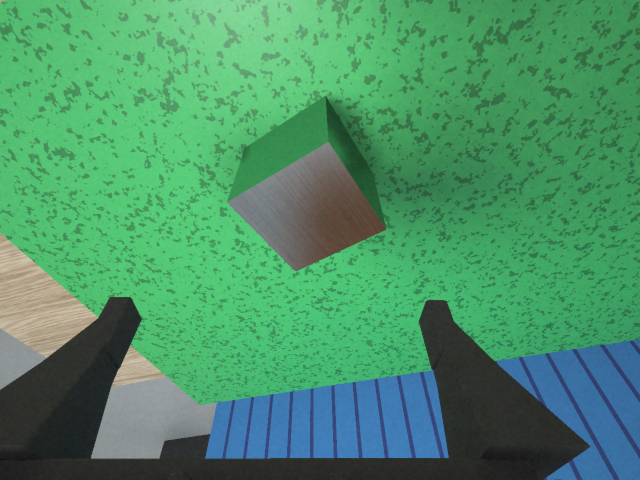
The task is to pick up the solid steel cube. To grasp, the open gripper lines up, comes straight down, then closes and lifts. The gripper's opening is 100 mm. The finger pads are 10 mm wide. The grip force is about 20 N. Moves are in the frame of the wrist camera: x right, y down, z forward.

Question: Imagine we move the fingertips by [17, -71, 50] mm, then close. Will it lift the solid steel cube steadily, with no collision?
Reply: No.

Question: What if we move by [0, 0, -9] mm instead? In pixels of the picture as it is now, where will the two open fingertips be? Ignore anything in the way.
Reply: [122, 313] and [429, 316]

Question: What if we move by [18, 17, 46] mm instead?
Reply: [225, 324] and [431, 326]
